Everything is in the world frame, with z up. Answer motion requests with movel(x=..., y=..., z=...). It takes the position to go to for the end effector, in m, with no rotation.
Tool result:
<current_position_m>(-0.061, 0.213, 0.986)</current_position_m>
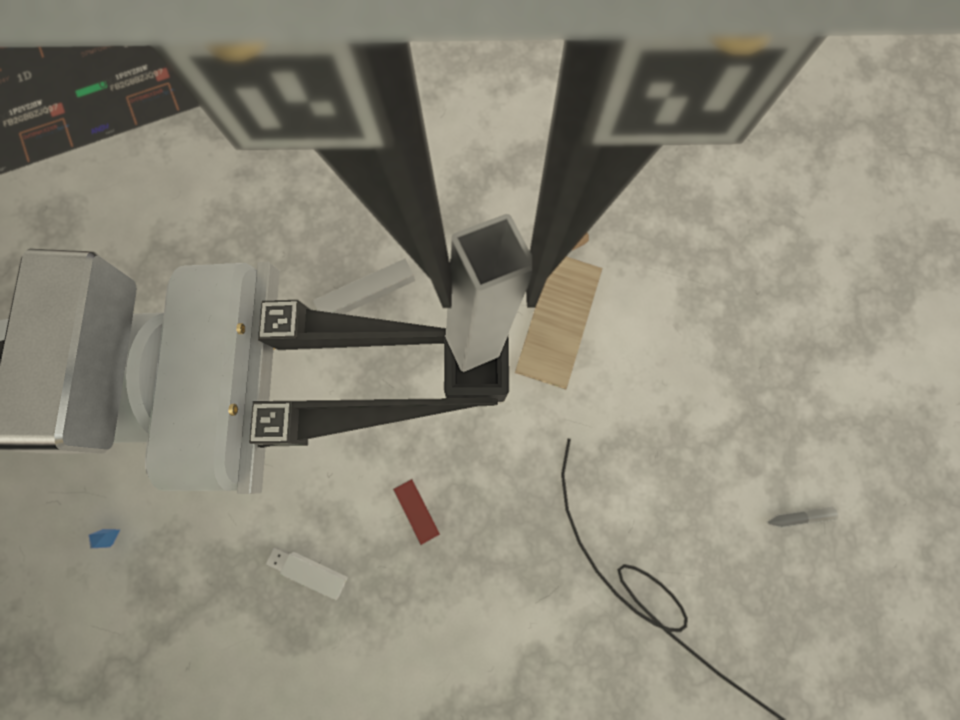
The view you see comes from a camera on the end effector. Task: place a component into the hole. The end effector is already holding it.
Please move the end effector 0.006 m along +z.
movel(x=-0.061, y=0.213, z=0.992)
